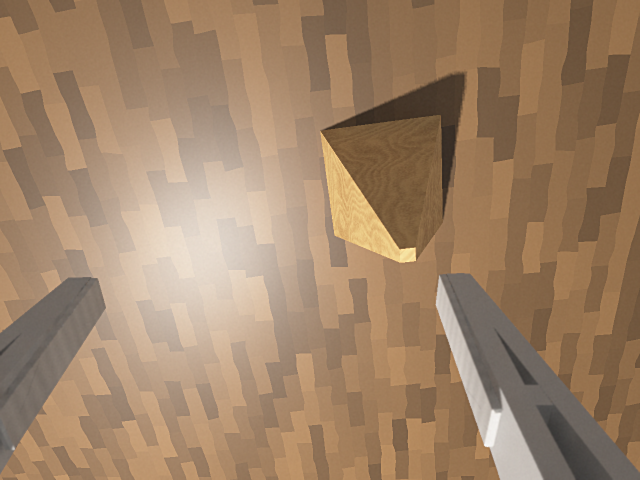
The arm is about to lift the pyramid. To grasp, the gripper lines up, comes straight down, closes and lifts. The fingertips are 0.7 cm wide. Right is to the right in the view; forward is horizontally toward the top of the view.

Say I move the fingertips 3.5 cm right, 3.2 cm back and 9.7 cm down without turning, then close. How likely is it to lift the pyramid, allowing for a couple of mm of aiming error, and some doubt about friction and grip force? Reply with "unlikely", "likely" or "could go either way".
likely
